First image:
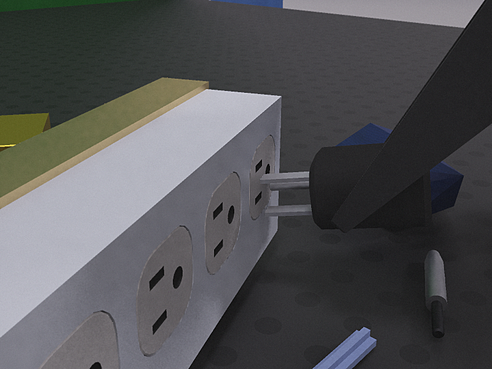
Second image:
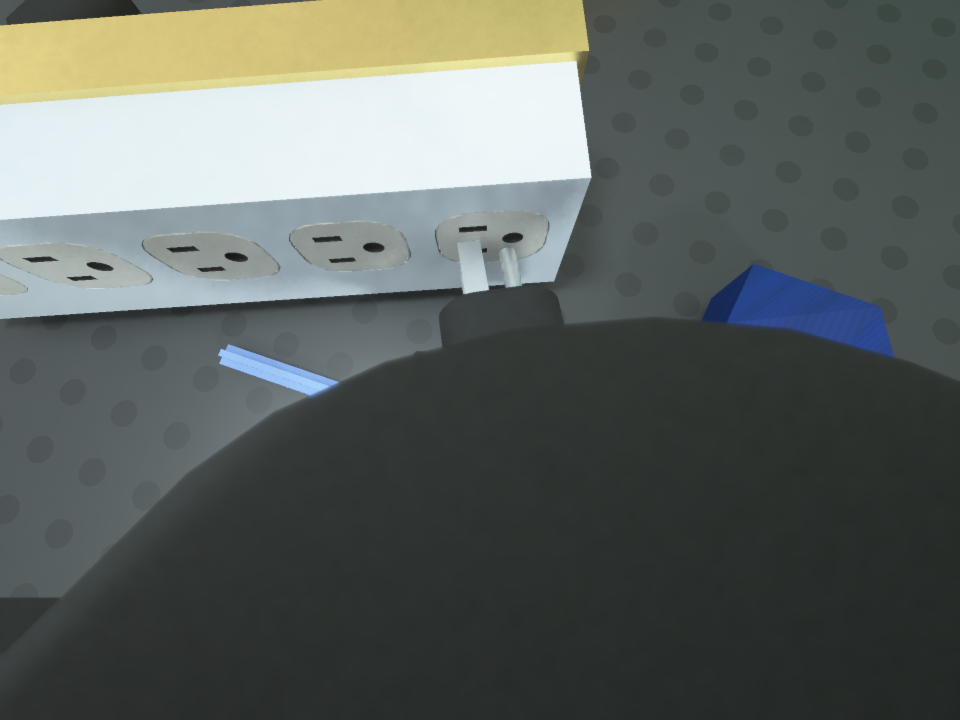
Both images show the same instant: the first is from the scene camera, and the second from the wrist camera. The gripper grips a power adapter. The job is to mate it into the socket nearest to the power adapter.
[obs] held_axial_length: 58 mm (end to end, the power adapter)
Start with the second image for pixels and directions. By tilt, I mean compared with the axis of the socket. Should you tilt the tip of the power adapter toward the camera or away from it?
toward
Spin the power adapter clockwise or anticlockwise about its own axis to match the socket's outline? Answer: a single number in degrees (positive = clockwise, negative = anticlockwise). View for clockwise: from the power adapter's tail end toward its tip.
-1.5
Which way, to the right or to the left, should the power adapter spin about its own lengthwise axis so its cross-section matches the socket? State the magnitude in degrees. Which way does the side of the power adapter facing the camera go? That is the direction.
left, 1.5°
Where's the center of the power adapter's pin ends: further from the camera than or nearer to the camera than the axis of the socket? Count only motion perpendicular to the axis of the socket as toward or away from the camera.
further
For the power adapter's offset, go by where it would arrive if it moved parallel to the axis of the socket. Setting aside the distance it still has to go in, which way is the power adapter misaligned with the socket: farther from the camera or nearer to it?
Farther
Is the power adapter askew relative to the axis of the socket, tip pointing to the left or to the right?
left
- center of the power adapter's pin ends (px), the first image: (266, 190)
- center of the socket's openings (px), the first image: (262, 177)
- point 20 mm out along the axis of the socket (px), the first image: (315, 184)
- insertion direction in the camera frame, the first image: [-0.94, -0.14, 0.30]
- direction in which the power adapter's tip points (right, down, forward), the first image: [-0.96, 0.05, 0.29]
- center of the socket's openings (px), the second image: (491, 239)
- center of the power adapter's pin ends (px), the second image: (486, 253)
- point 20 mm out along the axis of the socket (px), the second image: (496, 306)
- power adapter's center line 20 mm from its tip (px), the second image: (497, 313)
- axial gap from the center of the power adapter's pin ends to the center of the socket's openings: 0.0020 m
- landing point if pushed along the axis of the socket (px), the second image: (486, 247)
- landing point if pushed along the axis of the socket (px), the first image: (261, 189)
